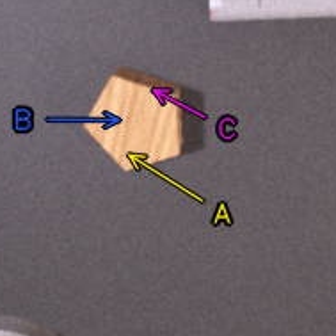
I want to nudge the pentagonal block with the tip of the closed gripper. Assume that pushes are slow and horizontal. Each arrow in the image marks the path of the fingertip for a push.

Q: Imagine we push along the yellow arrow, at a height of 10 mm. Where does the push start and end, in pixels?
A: From (202, 201) to (129, 155)

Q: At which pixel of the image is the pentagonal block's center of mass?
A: (138, 119)

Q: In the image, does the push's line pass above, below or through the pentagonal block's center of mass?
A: Below it

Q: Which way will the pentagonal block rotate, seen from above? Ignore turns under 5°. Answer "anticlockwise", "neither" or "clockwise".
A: clockwise
